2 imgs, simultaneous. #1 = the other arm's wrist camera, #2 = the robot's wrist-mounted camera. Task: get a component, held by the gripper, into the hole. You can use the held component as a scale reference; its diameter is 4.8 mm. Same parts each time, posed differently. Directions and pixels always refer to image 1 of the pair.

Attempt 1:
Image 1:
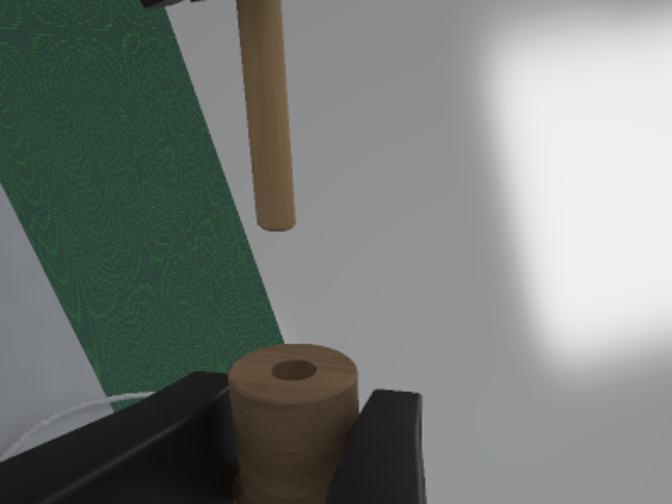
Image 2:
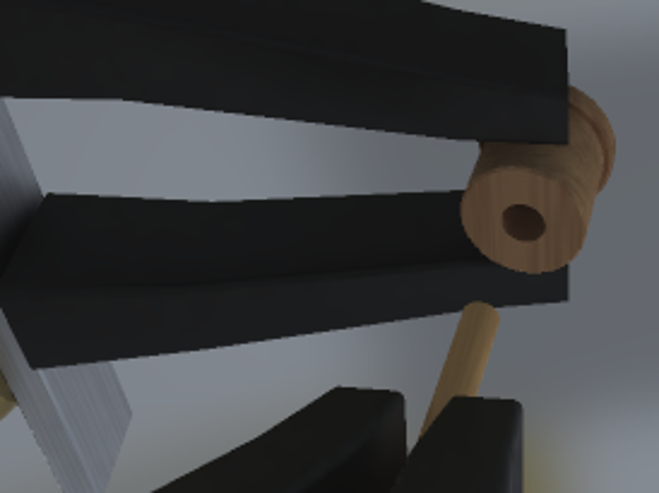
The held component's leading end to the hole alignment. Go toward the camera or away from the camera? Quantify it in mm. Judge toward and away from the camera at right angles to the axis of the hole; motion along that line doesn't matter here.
away, 1 mm

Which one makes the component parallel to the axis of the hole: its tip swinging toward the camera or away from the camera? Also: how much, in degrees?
0°

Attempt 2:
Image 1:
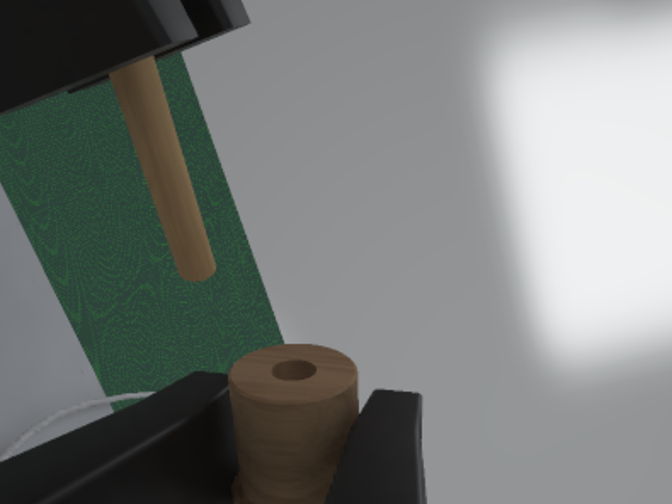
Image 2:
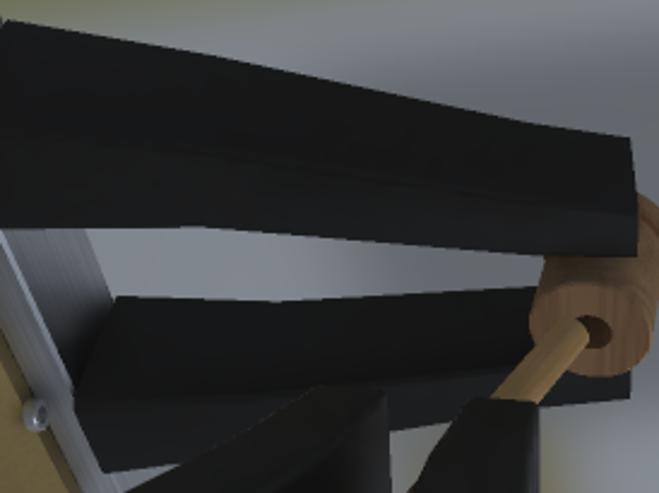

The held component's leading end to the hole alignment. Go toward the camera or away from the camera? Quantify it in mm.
toward, 4 mm

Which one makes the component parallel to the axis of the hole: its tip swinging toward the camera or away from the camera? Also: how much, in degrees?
toward, 19°

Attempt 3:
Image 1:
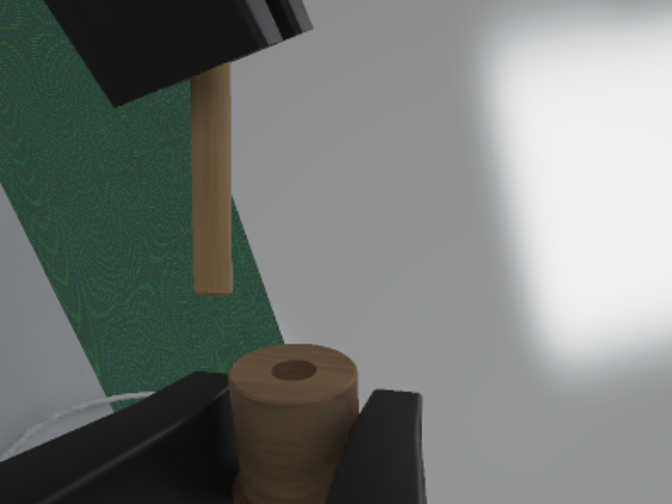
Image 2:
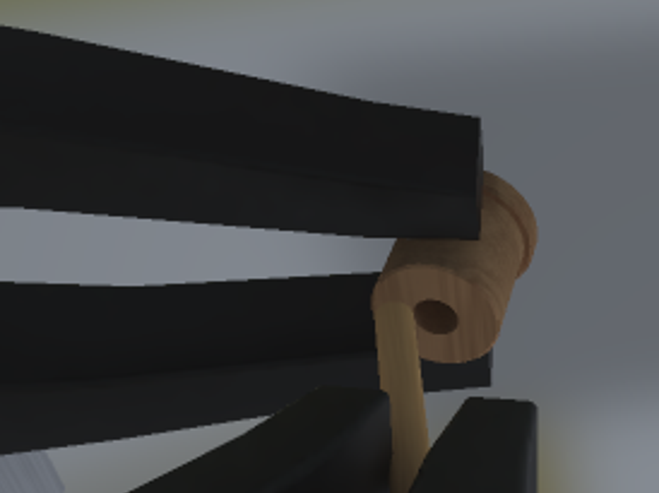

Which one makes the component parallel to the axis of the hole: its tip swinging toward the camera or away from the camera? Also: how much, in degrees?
away, 17°
